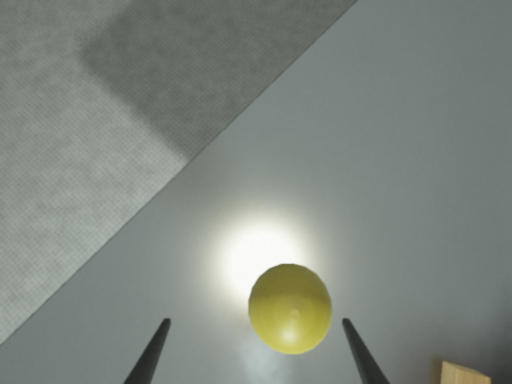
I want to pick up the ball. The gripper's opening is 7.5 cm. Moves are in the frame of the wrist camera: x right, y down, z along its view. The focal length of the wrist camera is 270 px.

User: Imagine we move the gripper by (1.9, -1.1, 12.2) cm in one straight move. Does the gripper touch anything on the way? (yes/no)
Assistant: yes
